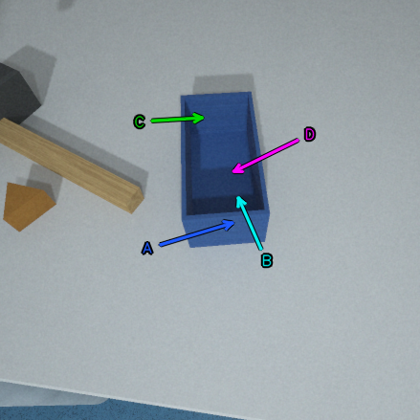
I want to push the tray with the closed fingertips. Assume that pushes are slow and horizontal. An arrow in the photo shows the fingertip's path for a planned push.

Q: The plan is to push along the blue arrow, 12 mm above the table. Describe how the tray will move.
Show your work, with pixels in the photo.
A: The push goes from (160, 244) to (232, 223).
In the photo, it goes mostly right.
The center of mass is at (221, 170). Projected to the push's height, it's at (222, 176).
The push's line passes below the center of mass.
Pushing right, below the center of mass, turns it counterclockwise.
Answer: It slides, and turns counterclockwise by about 35° (seen from above).
